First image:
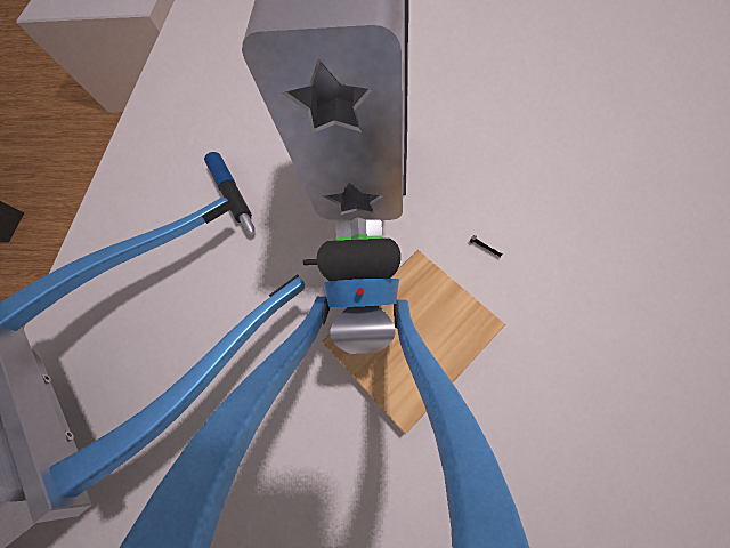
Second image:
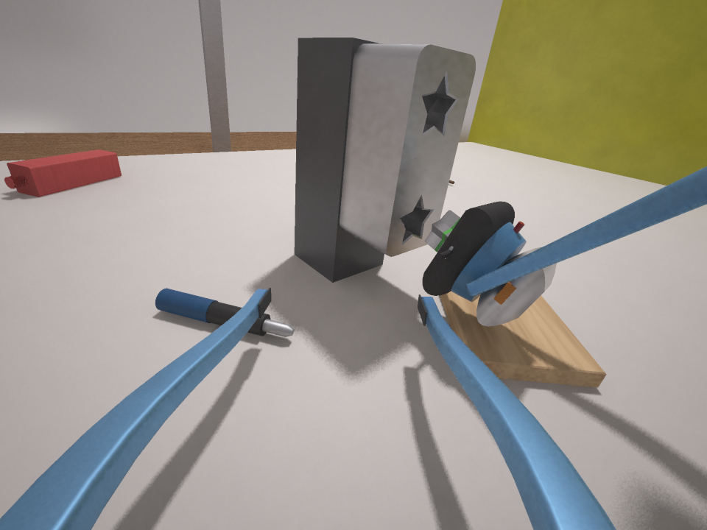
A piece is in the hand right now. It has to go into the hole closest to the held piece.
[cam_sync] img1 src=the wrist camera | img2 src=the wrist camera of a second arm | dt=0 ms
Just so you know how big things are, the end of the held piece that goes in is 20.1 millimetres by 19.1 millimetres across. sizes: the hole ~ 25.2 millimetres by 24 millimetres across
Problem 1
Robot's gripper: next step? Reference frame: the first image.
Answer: Swing the piece's tail end 7 degrees left and 16 degrees to the near side, pivoting on its leading end. Turn it 5 degrees counterclockwise, as seen from its tail end. Shift the piece 3.0 mm left and 1.8 mm to the far side. Then guide it straight in.
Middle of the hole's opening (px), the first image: x=354, y=201
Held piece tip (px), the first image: x=358, y=222
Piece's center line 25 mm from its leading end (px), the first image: x=361, y=277
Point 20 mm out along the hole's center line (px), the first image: x=350, y=240
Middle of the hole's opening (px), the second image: x=416, y=221
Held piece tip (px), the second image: x=438, y=226
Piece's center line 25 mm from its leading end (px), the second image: x=477, y=257
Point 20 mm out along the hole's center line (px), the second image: x=447, y=235
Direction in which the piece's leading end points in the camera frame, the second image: [-0.65, -0.64, 0.41]
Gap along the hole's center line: 11.7 mm
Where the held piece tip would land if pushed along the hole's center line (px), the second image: x=420, y=218
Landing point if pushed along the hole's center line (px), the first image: x=360, y=200

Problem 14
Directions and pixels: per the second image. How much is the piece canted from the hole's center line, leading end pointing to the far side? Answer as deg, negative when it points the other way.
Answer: -11

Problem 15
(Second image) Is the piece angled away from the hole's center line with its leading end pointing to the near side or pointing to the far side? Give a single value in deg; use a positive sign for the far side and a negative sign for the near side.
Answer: -11
